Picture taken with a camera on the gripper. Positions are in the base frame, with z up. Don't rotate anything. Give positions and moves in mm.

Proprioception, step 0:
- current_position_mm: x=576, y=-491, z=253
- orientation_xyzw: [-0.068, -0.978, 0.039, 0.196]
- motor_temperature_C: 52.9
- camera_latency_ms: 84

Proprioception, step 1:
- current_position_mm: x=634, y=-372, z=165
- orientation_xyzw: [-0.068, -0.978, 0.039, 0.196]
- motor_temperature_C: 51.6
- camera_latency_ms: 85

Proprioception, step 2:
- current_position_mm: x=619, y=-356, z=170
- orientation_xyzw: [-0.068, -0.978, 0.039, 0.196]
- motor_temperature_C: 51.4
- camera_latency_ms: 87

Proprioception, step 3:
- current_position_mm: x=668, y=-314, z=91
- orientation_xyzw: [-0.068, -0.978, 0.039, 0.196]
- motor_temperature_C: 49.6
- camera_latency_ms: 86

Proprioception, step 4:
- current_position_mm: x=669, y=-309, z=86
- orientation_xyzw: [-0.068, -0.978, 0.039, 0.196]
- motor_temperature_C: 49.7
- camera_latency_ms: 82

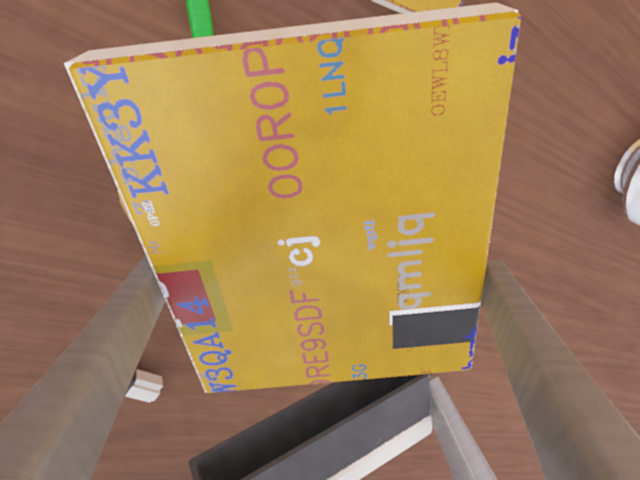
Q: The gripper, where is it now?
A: x=669, y=-309, z=86

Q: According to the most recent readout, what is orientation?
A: [-0.068, -0.978, 0.039, 0.196]
